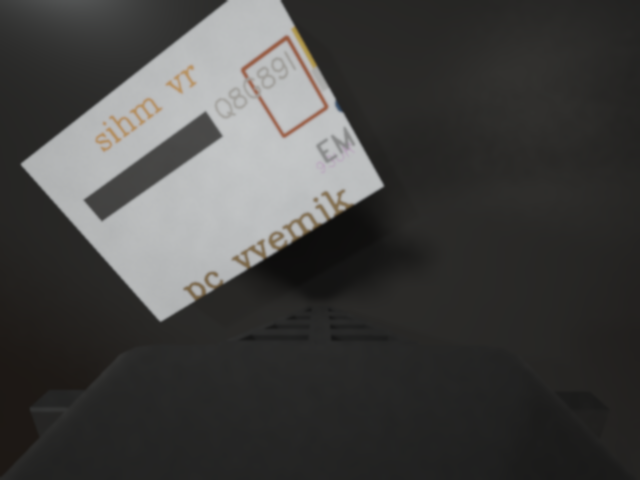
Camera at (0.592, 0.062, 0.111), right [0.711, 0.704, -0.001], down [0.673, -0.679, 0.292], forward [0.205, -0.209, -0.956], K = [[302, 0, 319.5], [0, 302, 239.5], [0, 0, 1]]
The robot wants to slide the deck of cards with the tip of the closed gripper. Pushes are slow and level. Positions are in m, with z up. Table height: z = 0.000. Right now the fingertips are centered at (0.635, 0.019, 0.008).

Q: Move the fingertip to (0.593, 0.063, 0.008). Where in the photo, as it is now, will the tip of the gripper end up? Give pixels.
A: (322, 145)

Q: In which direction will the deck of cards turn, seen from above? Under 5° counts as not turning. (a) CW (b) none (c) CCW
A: c

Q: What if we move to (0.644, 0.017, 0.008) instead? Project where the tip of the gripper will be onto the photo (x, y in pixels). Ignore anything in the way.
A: (333, 329)
